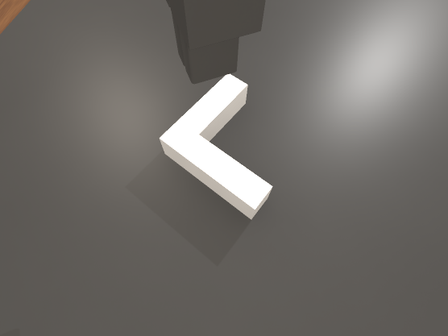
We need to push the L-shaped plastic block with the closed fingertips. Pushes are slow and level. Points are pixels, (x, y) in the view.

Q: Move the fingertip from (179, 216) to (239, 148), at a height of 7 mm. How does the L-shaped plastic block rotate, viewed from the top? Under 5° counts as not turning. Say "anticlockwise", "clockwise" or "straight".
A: anticlockwise
